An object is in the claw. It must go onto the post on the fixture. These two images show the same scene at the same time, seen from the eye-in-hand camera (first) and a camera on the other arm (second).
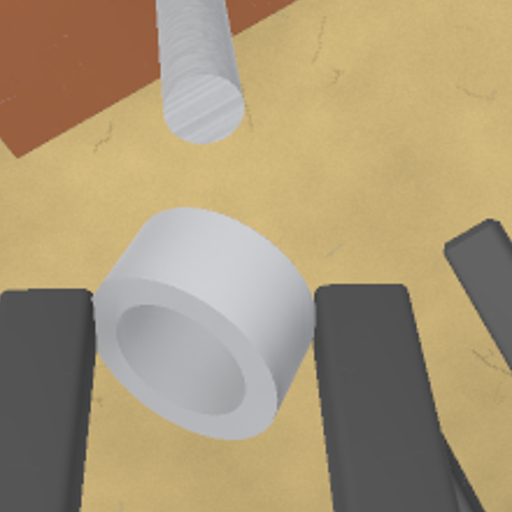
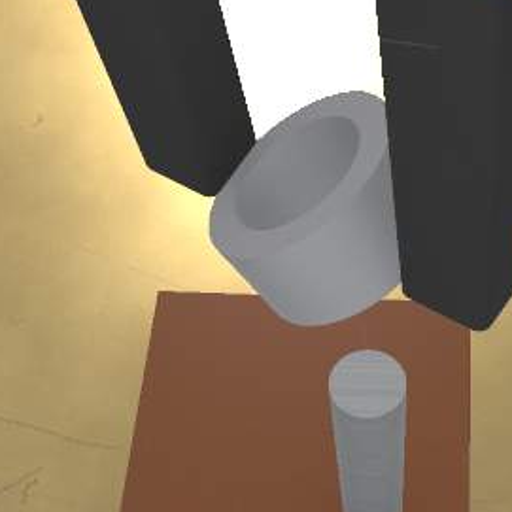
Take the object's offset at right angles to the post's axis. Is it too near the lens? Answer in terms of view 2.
Yes

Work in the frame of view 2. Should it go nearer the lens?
No

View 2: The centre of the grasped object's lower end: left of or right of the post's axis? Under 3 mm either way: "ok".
ok

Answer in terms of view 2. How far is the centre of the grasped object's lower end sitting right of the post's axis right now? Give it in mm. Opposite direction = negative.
-1

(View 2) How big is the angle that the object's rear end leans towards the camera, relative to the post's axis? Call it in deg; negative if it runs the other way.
-13

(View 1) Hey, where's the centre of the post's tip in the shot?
(203, 109)

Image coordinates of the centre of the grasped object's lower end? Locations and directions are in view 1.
(224, 284)

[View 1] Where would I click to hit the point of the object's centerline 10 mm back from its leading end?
(190, 341)

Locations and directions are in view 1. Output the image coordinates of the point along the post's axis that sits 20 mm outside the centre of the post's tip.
(213, 183)

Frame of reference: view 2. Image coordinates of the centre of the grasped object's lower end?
(353, 245)

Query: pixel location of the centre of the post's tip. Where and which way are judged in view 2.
(367, 383)

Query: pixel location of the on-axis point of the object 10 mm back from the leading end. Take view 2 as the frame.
(310, 190)

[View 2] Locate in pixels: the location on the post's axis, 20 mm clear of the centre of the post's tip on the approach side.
(364, 317)

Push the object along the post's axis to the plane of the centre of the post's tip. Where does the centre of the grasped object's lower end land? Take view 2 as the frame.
(361, 392)

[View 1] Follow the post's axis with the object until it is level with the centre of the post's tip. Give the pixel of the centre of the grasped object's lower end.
(204, 120)
